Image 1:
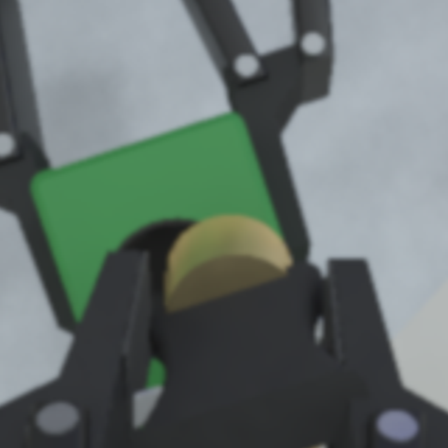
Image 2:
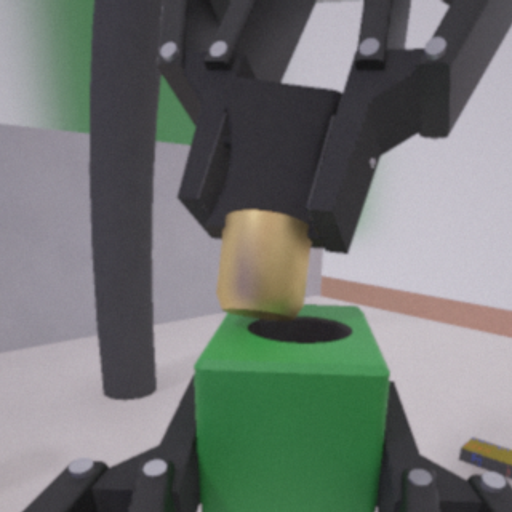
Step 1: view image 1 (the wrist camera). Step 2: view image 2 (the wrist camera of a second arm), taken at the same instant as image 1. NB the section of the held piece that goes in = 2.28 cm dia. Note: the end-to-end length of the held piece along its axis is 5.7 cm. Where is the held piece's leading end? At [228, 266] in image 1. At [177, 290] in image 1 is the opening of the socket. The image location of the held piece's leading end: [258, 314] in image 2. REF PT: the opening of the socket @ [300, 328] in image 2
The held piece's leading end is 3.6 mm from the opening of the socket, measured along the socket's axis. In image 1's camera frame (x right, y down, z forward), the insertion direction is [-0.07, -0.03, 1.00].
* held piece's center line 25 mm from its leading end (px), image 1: [236, 324]
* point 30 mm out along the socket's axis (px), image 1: [167, 299]
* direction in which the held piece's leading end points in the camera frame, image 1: [-0.10, -0.39, 0.92]
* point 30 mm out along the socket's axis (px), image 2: [304, 208]
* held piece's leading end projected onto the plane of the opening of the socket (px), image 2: [258, 328]
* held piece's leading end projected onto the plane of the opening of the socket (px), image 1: [228, 265]
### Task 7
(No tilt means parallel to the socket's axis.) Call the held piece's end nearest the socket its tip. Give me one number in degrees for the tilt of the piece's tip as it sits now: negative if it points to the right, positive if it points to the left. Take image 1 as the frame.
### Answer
+2.3°
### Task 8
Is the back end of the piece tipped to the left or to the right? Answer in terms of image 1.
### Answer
right
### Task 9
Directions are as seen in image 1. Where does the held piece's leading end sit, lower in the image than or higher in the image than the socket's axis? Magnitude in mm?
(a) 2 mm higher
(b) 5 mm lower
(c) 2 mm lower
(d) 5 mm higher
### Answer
d
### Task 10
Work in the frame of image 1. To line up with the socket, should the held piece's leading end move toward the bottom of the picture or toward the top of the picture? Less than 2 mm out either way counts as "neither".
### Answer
down
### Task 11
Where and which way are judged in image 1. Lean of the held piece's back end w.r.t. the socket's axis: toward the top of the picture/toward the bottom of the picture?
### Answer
down
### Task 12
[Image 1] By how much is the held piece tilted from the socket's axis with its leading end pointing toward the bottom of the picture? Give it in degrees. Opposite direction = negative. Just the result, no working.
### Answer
-21.0
